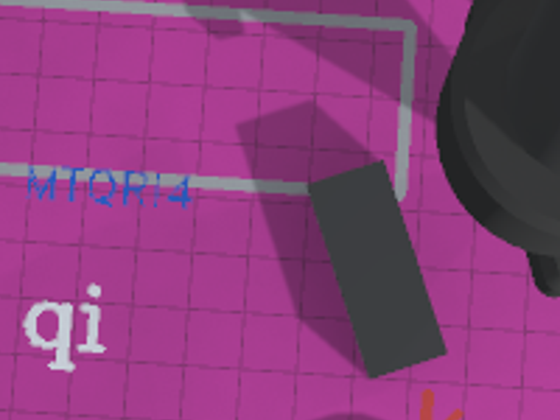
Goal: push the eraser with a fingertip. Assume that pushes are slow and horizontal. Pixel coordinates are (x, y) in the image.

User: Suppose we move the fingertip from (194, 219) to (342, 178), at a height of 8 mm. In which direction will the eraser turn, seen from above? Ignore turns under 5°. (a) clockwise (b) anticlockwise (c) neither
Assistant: a
